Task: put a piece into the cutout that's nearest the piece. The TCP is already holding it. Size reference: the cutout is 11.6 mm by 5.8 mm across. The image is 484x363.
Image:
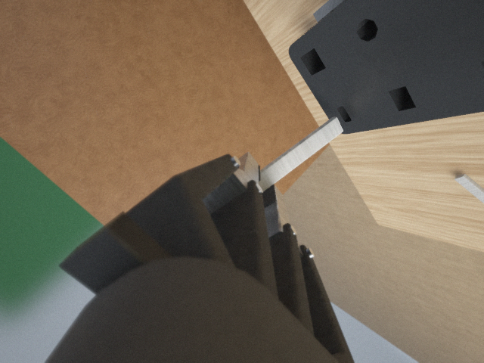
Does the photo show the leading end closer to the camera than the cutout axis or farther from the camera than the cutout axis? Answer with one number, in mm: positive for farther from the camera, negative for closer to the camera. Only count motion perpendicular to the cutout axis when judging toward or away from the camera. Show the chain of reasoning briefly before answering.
Leading end at (337, 124), cutout at (344, 114)
Gap along the axis ≈ 7.1 mm
Pushed straight in, it lands at (344, 117)
Its miss has a component of 2.4 px farther from the camera
Scale that way ≈ 1.12 px/mm
Offset = 2.4 / 1.12 = 2.1 mm
Answer: 2.1
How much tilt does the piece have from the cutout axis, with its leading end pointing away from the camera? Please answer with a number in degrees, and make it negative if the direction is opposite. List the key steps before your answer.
If it were straight, the piece would be seen about 52° from end-on
It's seen about 56° from end-on
Its rear end leans 56 - 52 = 4° farther from the camera, so its leading end points closer to the camera
Answer: -4
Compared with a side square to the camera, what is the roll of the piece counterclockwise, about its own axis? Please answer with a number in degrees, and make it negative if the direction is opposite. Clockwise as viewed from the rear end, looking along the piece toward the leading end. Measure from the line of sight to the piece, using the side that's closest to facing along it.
-19
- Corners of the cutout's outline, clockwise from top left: (336, 107), (343, 105), (352, 120), (345, 122)
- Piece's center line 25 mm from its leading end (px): (307, 146)
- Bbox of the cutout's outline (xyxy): [336, 105, 352, 122]
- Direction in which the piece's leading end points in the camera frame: [0.79, -0.58, 0.18]
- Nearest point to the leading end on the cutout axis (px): (337, 121)
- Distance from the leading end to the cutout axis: 2.5 mm
